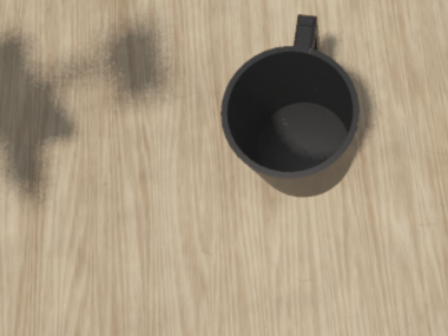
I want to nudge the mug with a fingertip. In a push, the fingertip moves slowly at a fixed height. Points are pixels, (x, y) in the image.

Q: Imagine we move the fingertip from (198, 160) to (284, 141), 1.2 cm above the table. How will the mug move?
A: It slides along with almost no turn.

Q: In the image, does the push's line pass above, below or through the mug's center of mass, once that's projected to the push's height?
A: Through it

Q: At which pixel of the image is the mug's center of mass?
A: (300, 125)
